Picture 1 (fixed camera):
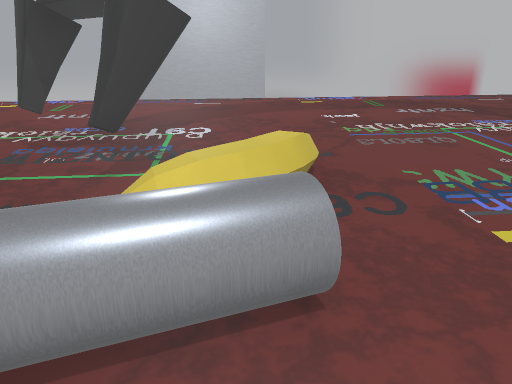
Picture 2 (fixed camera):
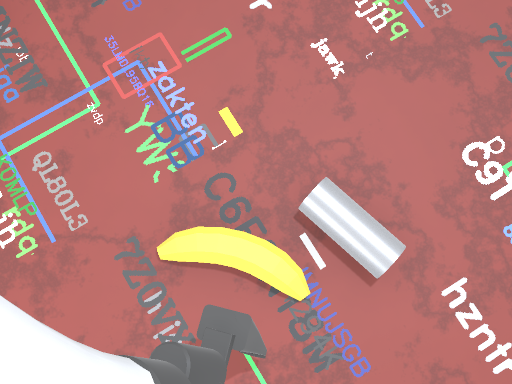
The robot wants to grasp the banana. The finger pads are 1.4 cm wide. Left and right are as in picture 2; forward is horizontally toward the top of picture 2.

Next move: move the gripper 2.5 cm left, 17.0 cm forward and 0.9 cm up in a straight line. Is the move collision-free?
Yes
